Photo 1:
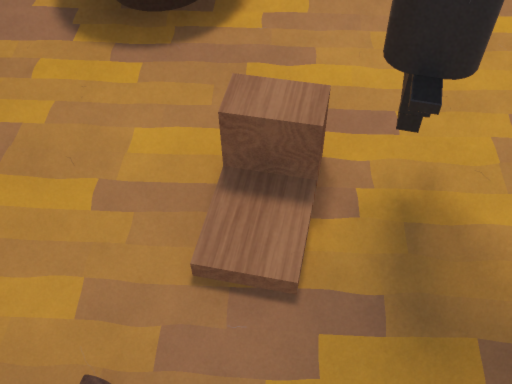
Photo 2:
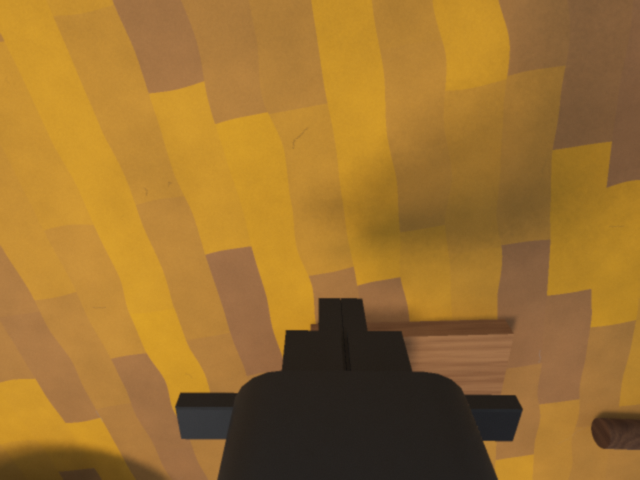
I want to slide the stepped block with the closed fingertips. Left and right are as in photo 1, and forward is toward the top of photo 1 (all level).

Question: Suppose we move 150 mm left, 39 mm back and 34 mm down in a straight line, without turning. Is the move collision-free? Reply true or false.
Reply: false
